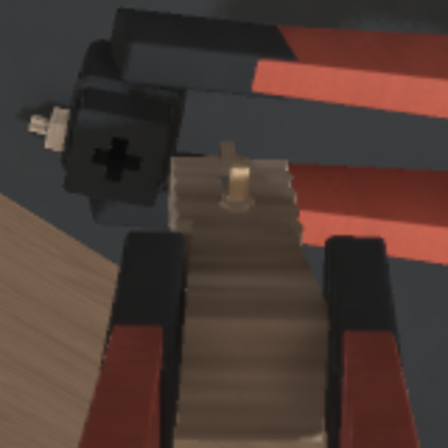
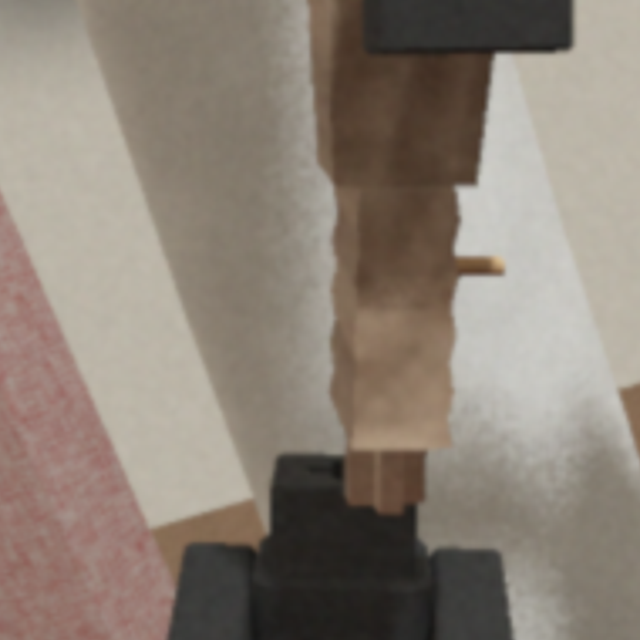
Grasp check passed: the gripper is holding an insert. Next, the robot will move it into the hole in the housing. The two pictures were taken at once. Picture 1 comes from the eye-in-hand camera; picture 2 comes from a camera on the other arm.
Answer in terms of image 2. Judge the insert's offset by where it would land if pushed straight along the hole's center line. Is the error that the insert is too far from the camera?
No

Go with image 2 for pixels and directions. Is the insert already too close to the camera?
Yes

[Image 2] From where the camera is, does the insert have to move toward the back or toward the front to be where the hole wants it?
back

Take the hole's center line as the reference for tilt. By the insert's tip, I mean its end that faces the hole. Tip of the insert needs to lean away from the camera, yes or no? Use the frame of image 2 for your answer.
No

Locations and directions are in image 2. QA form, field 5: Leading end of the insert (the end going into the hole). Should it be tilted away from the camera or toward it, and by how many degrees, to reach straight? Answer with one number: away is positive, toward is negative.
-5°

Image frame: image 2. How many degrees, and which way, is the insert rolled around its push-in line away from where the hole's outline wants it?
7° counterclockwise.

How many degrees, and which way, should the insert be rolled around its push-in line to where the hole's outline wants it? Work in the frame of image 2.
7° clockwise.

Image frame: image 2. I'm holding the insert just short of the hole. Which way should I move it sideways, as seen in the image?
Left.
